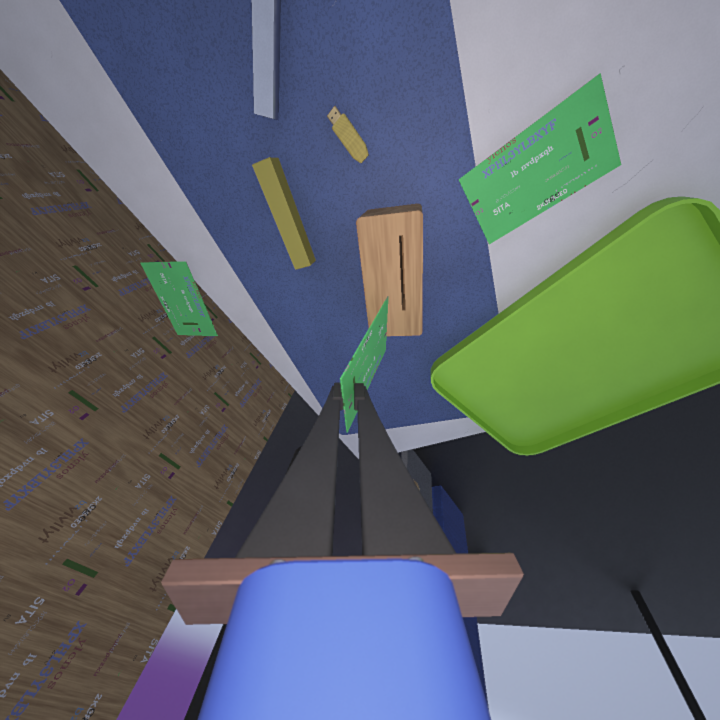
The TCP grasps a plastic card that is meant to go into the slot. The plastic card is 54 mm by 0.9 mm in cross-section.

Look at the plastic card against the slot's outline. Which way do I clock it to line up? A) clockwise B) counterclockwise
B
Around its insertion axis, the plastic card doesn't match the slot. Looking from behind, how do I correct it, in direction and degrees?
Counter-clockwise by 8.1°
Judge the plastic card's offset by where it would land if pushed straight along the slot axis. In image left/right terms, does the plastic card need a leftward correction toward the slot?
No
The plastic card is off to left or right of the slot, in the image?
Left
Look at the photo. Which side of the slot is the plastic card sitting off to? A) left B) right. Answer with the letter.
A
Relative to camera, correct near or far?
Near
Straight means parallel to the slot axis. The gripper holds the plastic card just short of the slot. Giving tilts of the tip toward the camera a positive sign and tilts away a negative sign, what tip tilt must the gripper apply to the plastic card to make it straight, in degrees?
-10.0°
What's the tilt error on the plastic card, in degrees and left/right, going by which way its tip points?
10.8° right
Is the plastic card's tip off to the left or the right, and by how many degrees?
The right, 10.8°
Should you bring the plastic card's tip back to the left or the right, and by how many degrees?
The left, 10.8°
